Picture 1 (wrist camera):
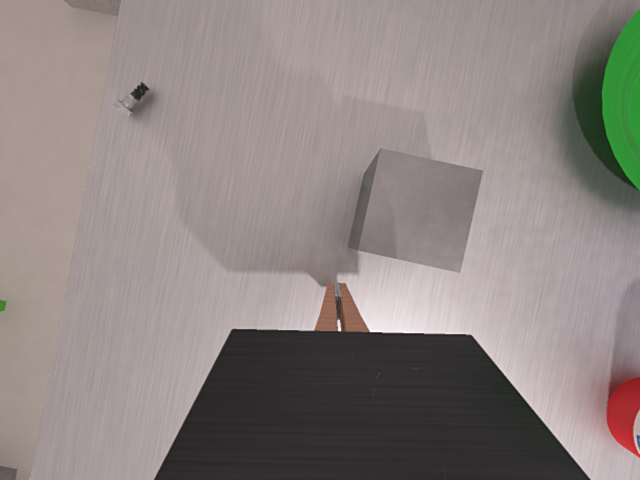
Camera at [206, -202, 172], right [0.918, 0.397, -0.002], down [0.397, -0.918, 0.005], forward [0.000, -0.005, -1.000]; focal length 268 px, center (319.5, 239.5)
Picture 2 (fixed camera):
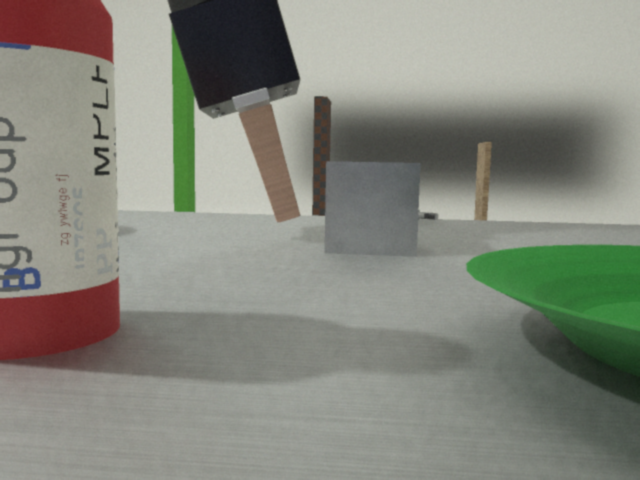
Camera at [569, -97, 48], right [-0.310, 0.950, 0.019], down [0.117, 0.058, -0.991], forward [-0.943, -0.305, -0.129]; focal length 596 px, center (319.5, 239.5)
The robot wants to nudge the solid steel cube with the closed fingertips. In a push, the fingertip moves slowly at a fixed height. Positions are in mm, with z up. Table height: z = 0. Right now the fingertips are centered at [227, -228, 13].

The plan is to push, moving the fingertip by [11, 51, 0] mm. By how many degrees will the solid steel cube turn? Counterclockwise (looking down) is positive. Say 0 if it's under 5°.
-9

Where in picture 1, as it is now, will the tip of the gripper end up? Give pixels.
[387, 221]

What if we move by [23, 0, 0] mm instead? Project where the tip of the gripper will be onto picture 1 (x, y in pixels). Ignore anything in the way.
[372, 309]

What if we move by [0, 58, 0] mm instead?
[375, 203]
